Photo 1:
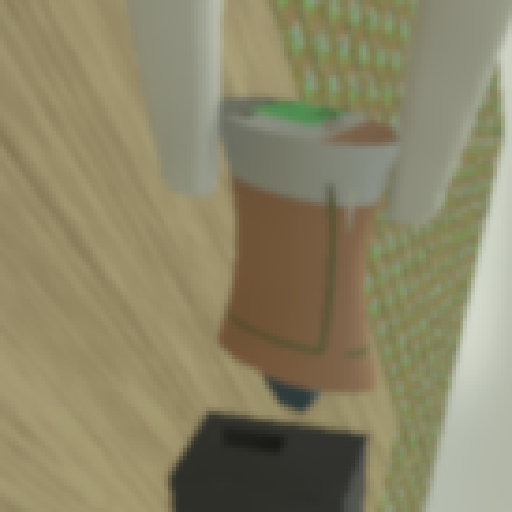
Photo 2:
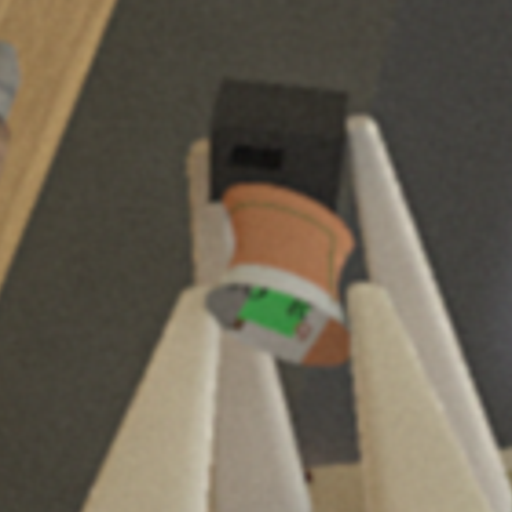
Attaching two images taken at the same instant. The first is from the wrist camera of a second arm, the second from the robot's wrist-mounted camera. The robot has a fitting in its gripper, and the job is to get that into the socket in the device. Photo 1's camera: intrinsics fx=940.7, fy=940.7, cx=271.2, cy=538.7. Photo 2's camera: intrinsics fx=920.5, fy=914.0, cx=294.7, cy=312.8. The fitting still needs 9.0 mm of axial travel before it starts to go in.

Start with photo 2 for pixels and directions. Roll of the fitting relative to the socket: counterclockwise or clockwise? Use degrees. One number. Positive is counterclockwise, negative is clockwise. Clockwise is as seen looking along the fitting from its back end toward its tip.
-22
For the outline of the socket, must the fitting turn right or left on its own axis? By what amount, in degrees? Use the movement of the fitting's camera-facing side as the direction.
22 degrees left
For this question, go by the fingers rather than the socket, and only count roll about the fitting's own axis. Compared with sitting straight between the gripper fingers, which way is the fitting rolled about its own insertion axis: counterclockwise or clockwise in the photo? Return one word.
clockwise
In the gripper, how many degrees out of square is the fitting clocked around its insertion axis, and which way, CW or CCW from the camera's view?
27° CW
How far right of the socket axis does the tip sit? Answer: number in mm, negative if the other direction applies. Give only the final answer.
7
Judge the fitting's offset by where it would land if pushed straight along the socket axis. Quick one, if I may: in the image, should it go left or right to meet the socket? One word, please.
left
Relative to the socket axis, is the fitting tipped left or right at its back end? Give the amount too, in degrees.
1 degree right
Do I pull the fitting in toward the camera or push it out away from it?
Pull it in toward the camera, 3 mm.
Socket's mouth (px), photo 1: (249, 439)
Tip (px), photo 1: (293, 406)
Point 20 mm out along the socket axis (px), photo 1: (244, 313)
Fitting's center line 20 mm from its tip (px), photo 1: (298, 263)
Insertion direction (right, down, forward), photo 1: [0.02, 0.75, 0.66]
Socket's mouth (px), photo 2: (255, 157)
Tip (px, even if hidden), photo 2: (290, 202)
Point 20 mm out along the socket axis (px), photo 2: (244, 216)
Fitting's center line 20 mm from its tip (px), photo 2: (285, 264)
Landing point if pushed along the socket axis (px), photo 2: (293, 177)
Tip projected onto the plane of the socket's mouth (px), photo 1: (293, 460)
